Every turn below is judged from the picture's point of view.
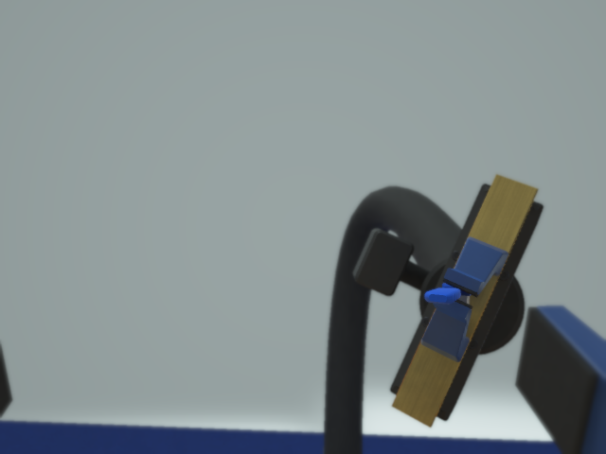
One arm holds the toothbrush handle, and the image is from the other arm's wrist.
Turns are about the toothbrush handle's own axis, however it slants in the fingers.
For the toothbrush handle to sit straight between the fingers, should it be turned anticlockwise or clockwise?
clockwise
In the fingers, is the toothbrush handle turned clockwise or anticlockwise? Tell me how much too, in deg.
anticlockwise, 19°
